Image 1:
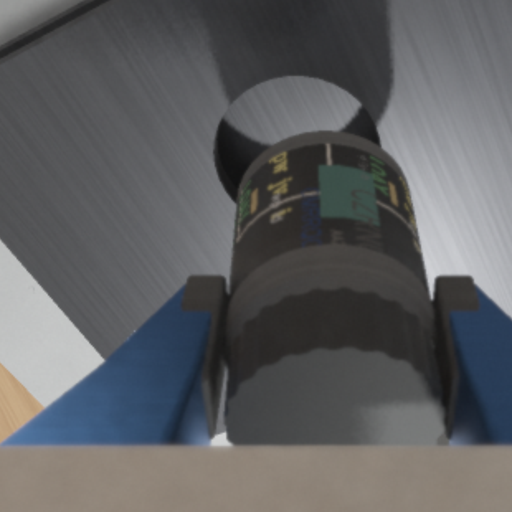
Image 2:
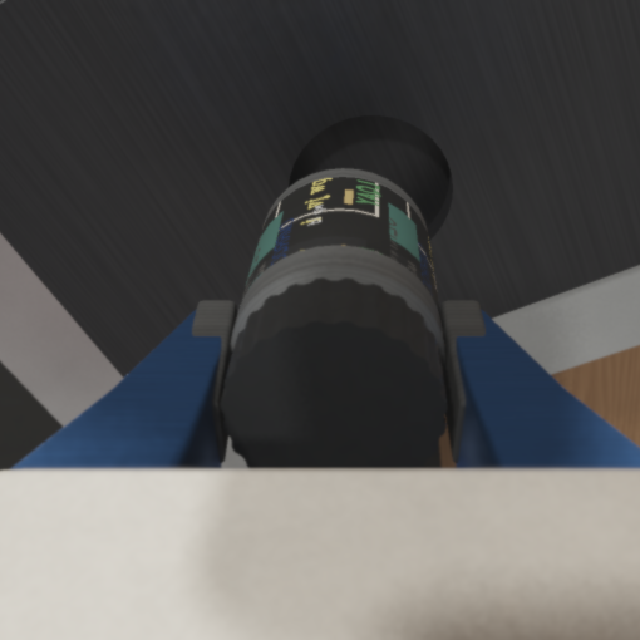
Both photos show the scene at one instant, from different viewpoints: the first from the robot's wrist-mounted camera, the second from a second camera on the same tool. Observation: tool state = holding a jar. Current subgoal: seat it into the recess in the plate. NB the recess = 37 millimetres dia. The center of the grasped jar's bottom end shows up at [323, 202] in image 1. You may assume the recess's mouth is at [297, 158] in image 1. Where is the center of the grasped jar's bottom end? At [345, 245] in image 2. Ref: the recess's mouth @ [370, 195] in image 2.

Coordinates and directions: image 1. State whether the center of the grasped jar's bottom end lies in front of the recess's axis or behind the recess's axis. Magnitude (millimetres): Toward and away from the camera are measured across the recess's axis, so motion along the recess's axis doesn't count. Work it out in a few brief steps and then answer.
Image 1: leading end at [323, 202], recess at [297, 158]
Image 2: leading end at [345, 245], recess at [370, 195]
Let g be the gap along the axis, d the offset away from image 1's camera, and s the offset to the right in image 1
s ≈ 5.8 mm
In image 1 it looks 8.1 mm out along the axis: 0.45 g + 0.89 d - 0.03 s = 8.1
In image 2 it looks 9.6 mm out along the axis: 0.46 g - 0.88 d - 0.13 s = 9.6
Solving: g = 20.5 mm, d = -1.1 mm
Final answer: 1.1 mm in front

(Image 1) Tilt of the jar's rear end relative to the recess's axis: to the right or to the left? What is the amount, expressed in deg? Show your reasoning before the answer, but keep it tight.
Leading end at [323, 202]
50 mm back along its center line: [333, 392]
If it were straight, that would be at [321, 370]
The difference has a component of 13.7 px to the right
At about 6.69 px/mm, that's 13.7 / 6.69 = 2.0 mm
Its rear end leans asin(2.0 / 50) = 2° that way, so its leading end points to the left
Final answer: 2° right

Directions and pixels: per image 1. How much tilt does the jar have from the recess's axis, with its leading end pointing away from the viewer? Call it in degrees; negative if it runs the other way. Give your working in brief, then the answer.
Leading end at [323, 202]
50 mm back along its center line: [333, 392]
If it were straight, that would be at [321, 370]
The difference has a component of 21.6 px away from the viewer
At about 4.95 px/mm, that's 21.6 / 4.95 = 4.4 mm
Its rear end leans asin(4.4 / 50) = 5° that way, so its leading end points toward the viewer
Final answer: -5
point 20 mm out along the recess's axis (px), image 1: [294, 203]
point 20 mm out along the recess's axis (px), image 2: [373, 240]
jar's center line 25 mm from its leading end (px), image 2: [340, 306]
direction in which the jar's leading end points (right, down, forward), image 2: [0.04, -0.54, 0.84]
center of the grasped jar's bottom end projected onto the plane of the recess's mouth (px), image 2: [344, 198]
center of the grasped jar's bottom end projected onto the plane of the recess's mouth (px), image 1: [324, 155]

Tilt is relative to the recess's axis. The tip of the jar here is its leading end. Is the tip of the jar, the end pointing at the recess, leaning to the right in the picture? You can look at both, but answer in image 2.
Yes

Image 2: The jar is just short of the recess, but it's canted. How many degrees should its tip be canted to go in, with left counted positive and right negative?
+2°
